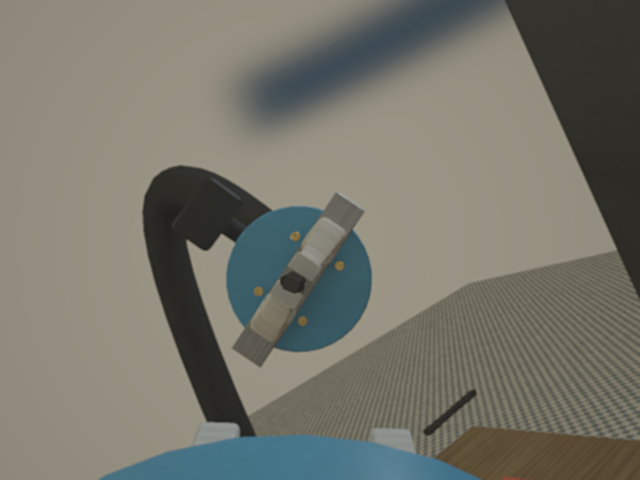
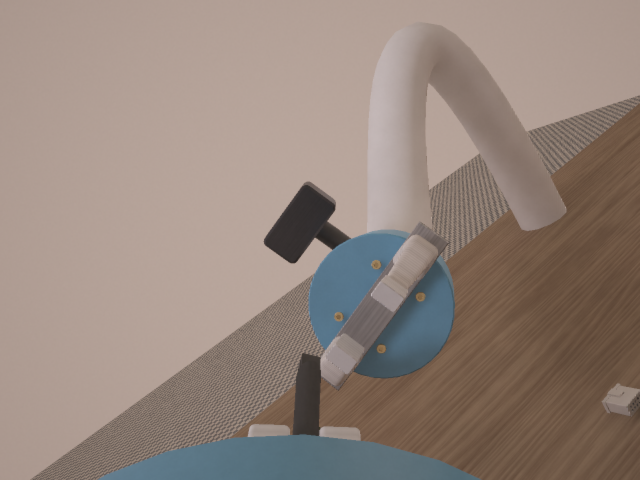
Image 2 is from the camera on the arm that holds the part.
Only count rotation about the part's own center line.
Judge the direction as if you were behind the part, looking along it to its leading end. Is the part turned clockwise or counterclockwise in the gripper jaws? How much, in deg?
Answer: 11.7 degrees clockwise
